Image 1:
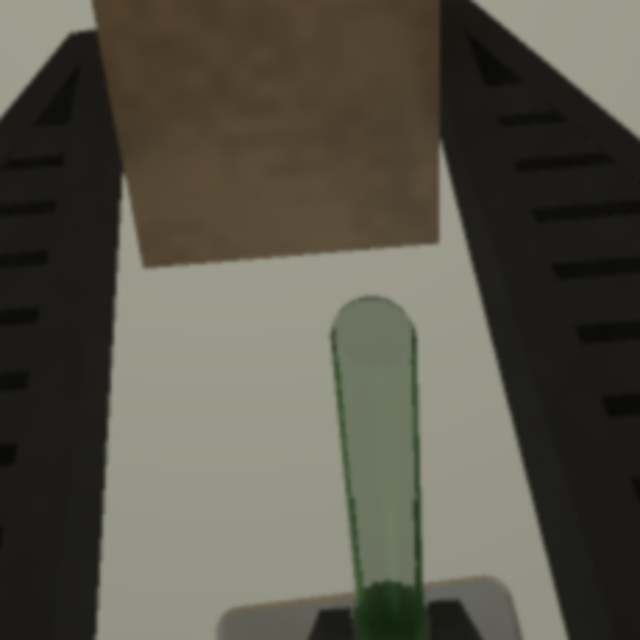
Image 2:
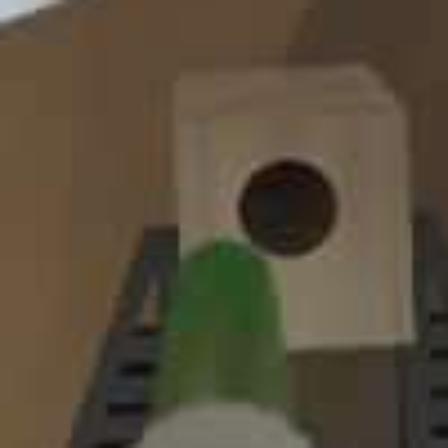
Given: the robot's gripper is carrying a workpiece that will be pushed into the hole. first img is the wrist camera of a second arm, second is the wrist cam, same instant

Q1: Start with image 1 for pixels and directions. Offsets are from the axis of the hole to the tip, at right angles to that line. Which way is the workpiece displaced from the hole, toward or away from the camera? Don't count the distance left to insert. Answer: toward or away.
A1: toward

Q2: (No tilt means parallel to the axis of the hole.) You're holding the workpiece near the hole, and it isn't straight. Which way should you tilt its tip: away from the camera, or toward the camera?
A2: away

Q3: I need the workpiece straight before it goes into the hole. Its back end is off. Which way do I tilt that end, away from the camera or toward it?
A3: Toward the camera.

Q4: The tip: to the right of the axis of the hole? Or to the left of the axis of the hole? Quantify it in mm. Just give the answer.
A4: Right, 7.0 mm

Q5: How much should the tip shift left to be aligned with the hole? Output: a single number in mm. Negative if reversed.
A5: 7.0

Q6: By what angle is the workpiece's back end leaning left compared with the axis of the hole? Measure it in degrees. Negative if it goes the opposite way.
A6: -1
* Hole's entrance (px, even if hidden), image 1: [285, 129]
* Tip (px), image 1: [372, 329]
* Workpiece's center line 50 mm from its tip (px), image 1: [388, 573]
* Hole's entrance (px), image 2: [288, 209]
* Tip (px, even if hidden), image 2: [224, 287]
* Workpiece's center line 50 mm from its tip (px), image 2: [222, 436]
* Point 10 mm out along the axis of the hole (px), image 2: [293, 228]
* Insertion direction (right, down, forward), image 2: [0.01, -0.20, 0.98]
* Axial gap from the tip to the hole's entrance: 25.9 mm
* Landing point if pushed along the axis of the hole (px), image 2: [219, 227]
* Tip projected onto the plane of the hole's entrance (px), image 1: [364, 134]

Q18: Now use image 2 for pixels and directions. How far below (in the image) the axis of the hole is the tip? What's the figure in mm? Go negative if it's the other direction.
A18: 1.9

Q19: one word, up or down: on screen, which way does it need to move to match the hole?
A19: up
